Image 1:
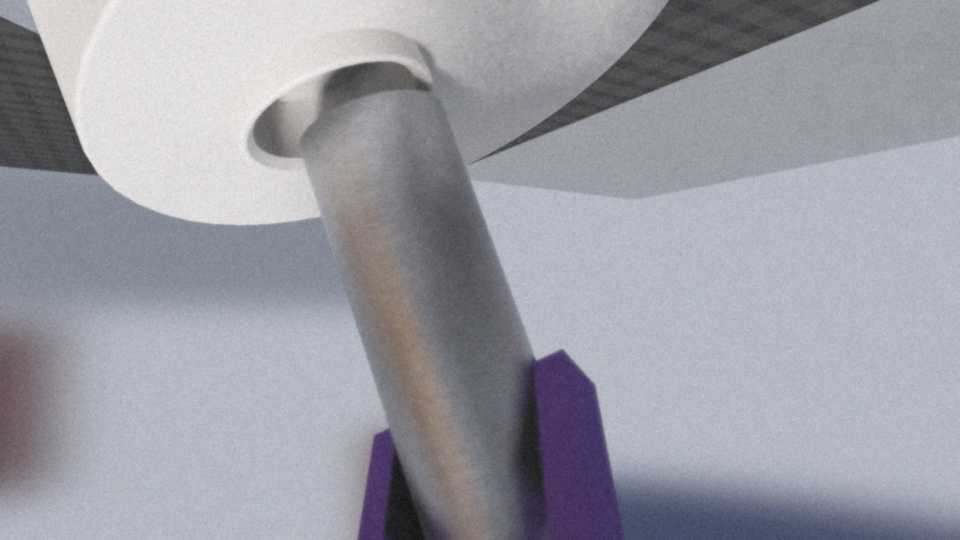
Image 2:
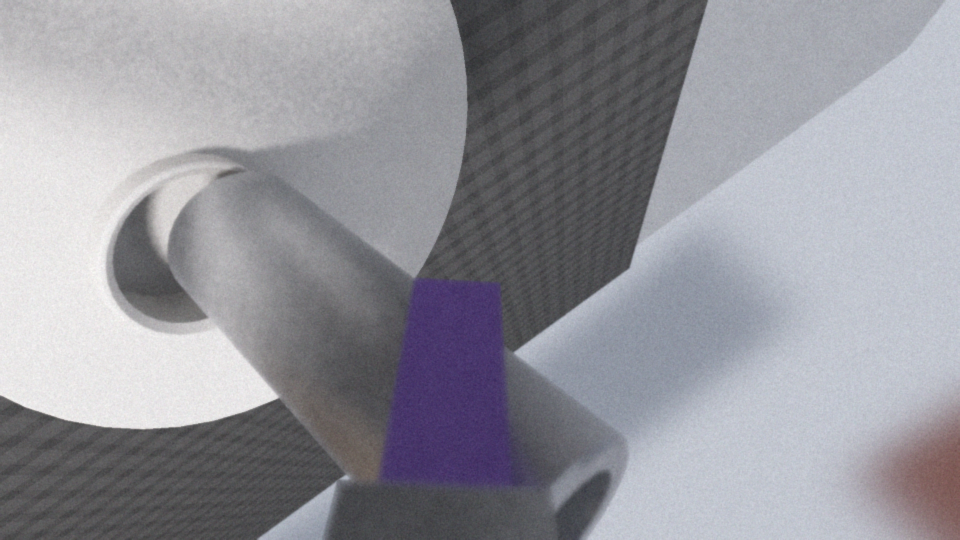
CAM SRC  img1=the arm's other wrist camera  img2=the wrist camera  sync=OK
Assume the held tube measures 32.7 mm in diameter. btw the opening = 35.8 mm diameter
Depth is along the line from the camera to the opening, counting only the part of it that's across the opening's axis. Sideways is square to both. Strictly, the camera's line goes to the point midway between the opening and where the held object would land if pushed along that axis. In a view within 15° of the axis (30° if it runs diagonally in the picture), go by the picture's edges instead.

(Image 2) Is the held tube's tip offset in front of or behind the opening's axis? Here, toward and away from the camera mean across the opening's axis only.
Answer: behind
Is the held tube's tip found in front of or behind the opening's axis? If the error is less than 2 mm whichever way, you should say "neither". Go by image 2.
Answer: behind
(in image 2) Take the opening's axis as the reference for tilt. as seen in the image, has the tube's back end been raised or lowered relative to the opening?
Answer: it's been lowered.
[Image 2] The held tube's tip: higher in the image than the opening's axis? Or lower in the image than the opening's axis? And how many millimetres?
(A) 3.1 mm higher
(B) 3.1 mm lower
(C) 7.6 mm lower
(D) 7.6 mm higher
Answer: D
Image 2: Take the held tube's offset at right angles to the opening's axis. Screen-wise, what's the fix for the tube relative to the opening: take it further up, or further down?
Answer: Take it further down on the screen.
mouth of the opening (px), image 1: (341, 121)
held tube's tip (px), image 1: (373, 130)
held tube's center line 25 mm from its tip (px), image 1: (409, 234)
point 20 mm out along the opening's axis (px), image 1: (379, 205)
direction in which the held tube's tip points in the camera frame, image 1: [-0.33, -0.93, 0.15]
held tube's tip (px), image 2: (242, 238)
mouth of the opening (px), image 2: (205, 254)
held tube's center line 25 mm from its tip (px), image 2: (300, 292)
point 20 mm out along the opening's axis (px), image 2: (251, 290)
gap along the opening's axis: 1.7 mm
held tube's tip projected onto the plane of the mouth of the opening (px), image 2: (238, 236)
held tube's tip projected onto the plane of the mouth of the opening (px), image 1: (370, 123)
